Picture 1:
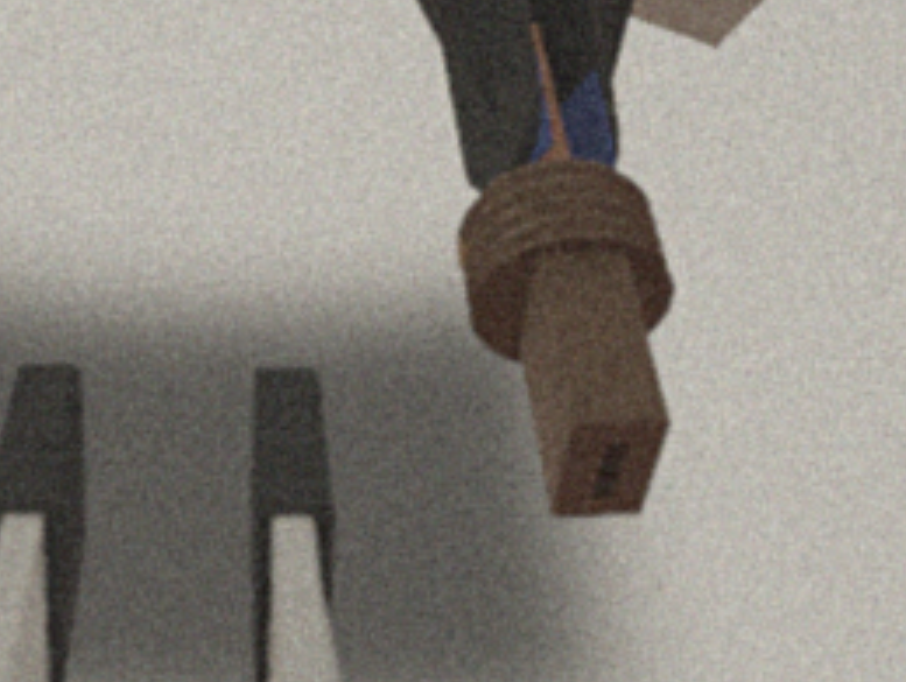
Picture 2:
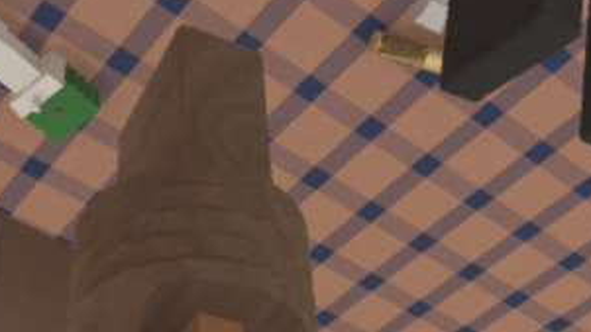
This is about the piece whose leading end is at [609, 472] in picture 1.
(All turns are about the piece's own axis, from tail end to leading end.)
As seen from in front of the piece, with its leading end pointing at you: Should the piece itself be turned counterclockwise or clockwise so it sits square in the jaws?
clockwise
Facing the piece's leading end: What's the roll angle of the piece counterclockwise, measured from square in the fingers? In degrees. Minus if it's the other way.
+25
